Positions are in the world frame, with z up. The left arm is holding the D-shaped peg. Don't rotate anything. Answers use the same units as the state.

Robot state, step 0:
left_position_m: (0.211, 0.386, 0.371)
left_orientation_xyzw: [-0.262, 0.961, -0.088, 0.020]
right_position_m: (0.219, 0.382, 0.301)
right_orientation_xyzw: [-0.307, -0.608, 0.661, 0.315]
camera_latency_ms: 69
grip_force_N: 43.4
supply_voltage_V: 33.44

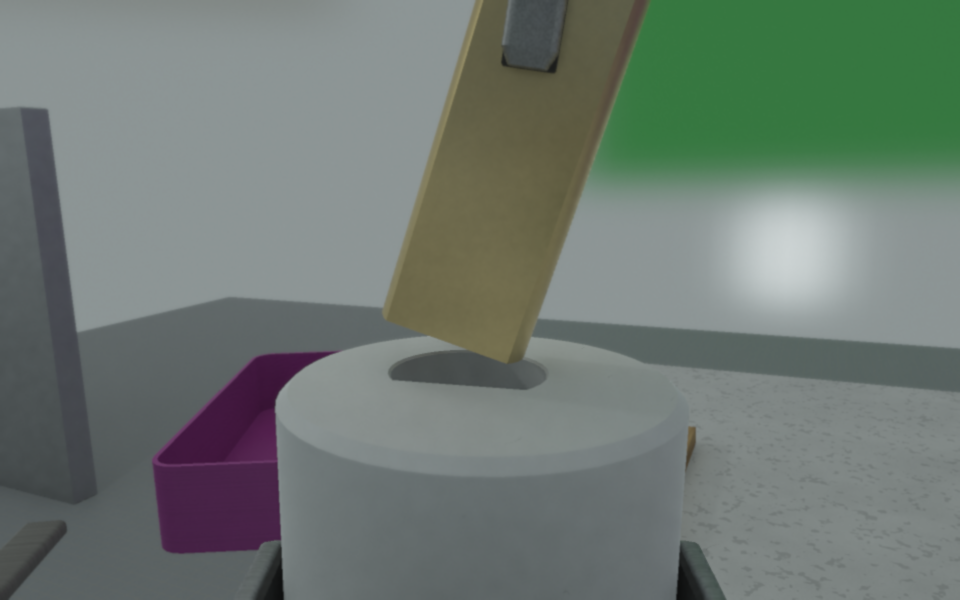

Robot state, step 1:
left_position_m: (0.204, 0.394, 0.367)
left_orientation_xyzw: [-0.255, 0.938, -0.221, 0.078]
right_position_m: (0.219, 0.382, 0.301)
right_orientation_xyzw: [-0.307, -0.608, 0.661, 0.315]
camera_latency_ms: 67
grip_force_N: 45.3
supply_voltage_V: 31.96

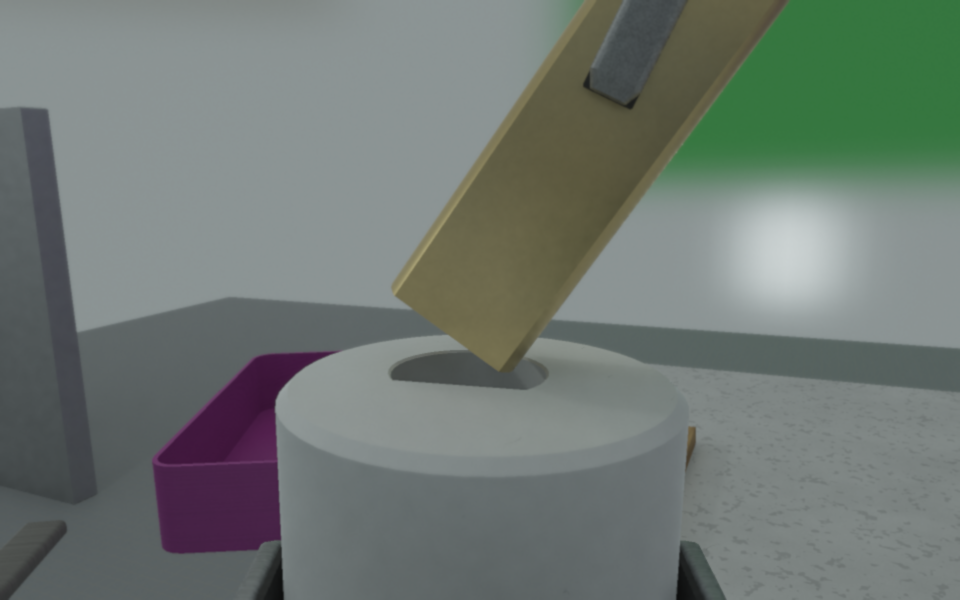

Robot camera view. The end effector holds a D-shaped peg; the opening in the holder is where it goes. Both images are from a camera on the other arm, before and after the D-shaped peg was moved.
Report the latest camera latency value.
67 ms
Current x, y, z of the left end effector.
(0.204, 0.394, 0.367)
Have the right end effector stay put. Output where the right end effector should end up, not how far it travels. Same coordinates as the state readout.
(0.219, 0.382, 0.301)
